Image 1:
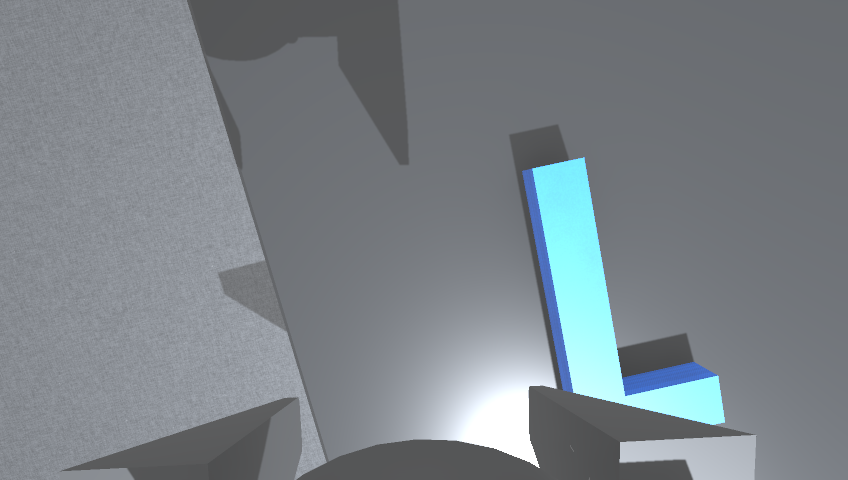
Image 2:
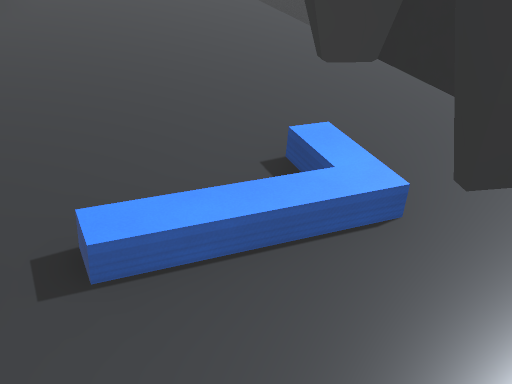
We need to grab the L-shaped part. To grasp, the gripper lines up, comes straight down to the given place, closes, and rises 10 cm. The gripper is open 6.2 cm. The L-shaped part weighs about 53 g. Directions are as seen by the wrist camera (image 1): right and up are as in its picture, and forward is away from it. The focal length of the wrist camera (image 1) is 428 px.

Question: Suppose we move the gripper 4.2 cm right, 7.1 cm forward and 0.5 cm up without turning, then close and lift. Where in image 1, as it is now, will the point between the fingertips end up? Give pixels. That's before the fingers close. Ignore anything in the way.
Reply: [514, 339]

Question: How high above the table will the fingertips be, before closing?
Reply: 1.1 cm

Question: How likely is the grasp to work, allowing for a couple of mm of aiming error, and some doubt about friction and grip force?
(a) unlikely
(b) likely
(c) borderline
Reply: a

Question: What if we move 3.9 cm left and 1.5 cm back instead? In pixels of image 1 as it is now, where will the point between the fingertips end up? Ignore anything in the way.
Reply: [247, 443]

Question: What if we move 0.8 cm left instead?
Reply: [386, 417]

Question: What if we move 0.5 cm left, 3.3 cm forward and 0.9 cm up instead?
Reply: [402, 352]

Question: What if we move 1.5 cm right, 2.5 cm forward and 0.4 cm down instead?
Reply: [463, 399]
